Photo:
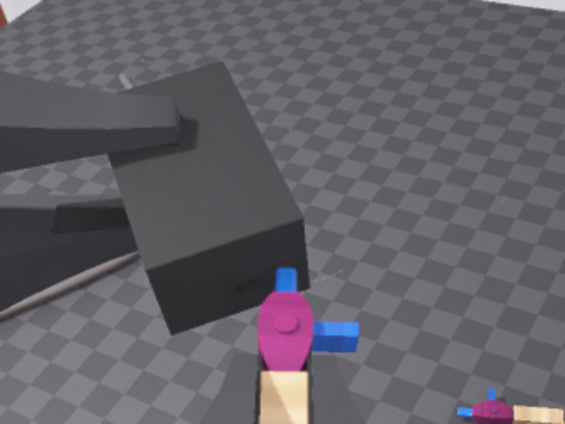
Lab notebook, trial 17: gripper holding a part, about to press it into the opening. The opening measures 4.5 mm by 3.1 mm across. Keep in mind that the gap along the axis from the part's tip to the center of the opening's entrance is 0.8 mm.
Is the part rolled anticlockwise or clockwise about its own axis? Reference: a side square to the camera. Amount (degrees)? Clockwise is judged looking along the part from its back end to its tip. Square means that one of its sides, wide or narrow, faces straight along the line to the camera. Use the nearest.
Hard to tell from this view: somewhere between 18° clockwise and 12° anticlockwise. A closer look or another angle would help.
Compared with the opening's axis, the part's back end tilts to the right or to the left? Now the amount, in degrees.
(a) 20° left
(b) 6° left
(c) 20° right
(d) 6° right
a
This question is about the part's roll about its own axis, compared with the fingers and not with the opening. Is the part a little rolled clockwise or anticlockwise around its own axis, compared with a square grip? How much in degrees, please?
Unclear from this view: probably between 7° clockwise and 23° anticlockwise. I'd look again from closer, or from another side.
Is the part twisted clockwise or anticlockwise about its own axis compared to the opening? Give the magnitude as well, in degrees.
Hard to tell from this view: probably between 28° clockwise and 3° anticlockwise. I'd look again from closer, or from another side.
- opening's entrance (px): (248, 285)
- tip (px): (286, 272)
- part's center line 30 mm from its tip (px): (283, 414)
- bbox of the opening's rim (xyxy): [237, 278, 260, 292]
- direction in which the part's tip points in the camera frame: [0.02, -0.84, 0.55]
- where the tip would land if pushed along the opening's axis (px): (284, 268)
